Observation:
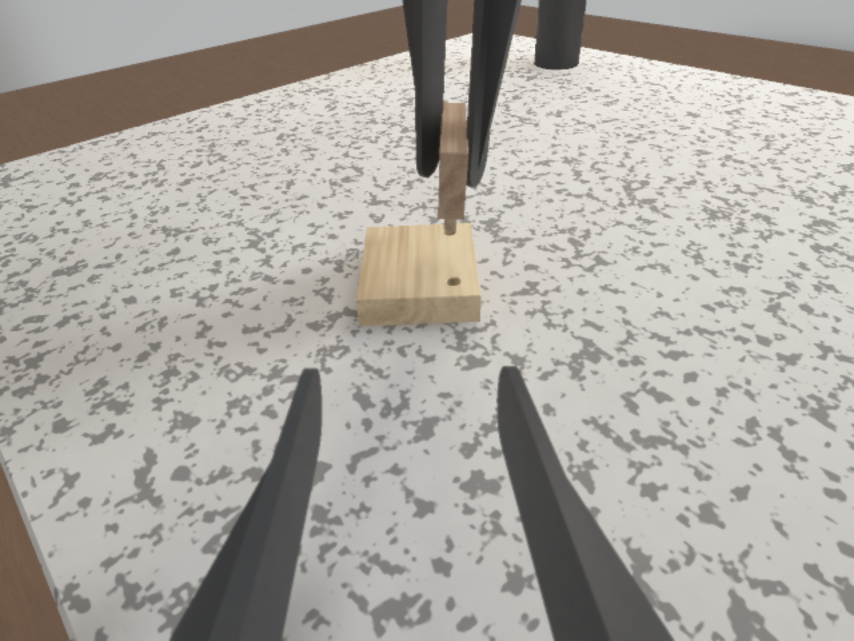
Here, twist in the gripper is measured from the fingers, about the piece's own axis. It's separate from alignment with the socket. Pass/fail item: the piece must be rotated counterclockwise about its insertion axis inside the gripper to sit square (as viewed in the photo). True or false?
False
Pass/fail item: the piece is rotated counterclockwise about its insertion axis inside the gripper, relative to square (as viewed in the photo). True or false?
True
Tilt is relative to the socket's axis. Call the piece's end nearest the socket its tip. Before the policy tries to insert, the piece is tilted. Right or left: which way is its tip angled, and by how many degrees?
Left, 3.4 degrees
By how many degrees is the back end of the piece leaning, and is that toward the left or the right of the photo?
3.4°, toward the right.
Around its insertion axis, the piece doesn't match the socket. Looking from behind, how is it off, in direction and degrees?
Clockwise by 2.7°
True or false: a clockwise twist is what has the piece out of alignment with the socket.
True
